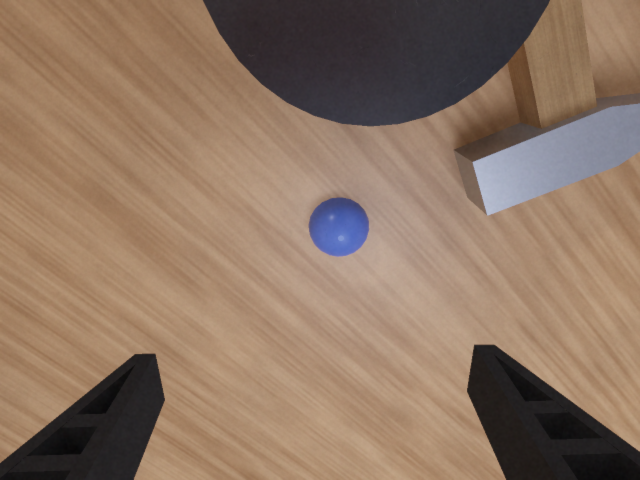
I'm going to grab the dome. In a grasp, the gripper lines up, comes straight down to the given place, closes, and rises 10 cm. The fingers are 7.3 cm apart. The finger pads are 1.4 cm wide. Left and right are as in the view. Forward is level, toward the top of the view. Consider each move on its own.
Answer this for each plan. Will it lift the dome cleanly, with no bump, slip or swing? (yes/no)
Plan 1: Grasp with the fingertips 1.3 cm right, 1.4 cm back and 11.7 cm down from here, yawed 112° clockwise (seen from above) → no
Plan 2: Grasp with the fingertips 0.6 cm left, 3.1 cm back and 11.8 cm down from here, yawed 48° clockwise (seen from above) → no
